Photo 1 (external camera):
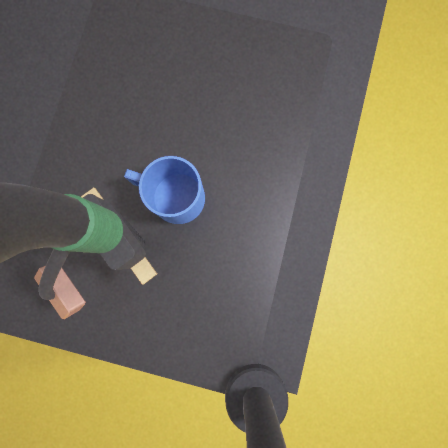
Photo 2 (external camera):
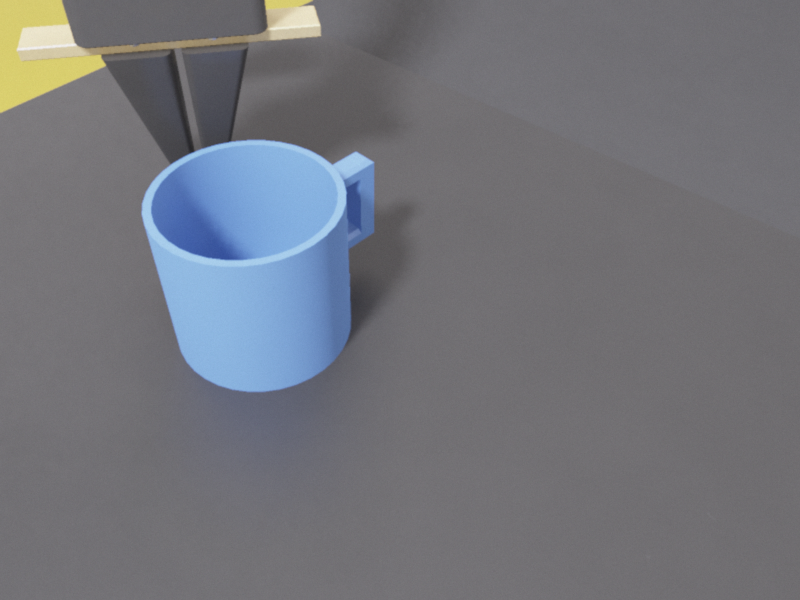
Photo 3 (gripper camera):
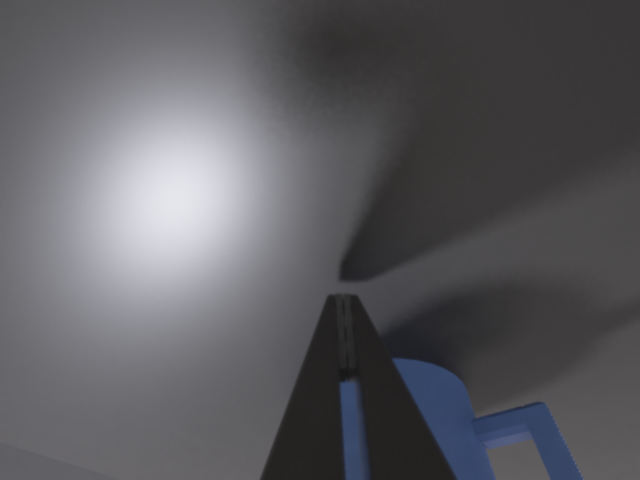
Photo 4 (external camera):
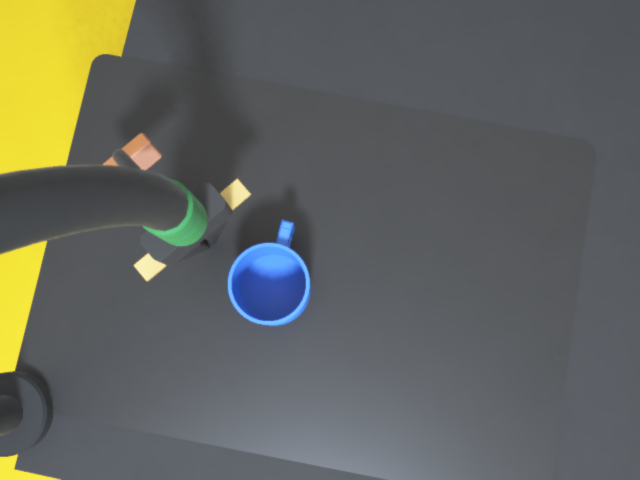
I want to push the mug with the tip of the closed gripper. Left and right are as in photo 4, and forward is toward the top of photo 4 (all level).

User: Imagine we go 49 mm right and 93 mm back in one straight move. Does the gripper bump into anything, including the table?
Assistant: Yes
